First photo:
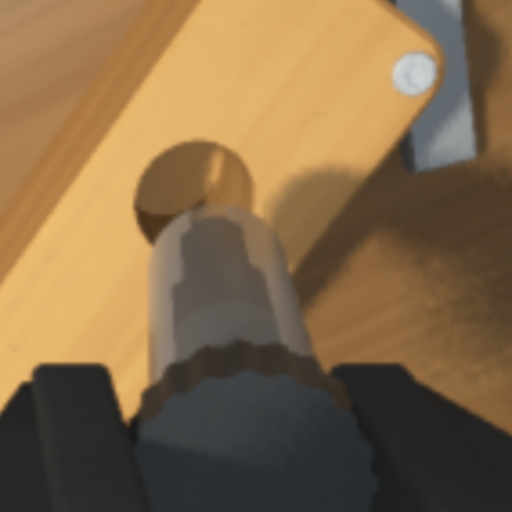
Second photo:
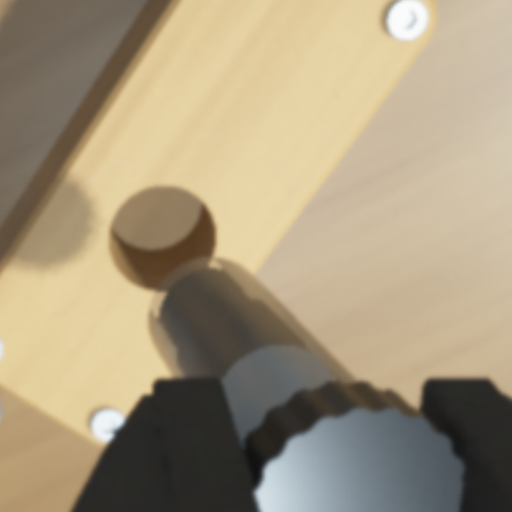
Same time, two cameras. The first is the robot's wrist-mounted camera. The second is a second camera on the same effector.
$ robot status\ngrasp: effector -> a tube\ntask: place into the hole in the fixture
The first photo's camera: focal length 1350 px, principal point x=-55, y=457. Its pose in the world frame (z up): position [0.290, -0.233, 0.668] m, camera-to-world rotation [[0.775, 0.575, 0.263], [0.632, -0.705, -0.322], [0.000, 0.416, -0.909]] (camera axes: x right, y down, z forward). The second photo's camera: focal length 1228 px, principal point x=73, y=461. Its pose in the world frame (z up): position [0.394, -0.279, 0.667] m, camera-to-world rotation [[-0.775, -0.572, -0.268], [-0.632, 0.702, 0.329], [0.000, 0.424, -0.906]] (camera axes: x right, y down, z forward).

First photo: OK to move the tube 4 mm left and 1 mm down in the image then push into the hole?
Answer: No. That move goes the wrong way. Tilt the tube's rear end 8° right, pivoting on its tip. Move the tube 4 mm right and 1 mm down in the image. Then guide it straight in.
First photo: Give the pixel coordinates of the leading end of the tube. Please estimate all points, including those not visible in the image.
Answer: x=216, y=268
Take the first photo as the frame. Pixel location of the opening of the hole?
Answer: x=194, y=201
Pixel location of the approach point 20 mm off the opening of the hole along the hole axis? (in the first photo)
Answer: x=219, y=237
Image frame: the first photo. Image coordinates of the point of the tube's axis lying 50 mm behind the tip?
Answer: x=239, y=434
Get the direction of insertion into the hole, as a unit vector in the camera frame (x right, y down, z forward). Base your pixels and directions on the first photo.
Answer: [0.00, -0.42, 0.91]
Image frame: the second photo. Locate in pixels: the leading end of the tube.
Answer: x=205, y=314
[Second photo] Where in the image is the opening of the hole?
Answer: x=162, y=239
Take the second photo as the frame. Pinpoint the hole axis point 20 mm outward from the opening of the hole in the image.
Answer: x=171, y=274
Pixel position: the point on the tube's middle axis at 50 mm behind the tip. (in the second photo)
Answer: x=321, y=463
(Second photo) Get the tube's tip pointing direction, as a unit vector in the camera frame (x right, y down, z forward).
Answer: [-0.14, -0.41, 0.90]
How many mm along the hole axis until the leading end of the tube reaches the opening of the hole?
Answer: 37 mm
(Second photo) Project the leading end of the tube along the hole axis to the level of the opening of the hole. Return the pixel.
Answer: x=184, y=243
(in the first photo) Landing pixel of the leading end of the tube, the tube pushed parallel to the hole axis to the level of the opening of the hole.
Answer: x=170, y=196
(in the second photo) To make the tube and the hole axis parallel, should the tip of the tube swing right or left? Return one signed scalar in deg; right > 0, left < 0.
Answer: +8
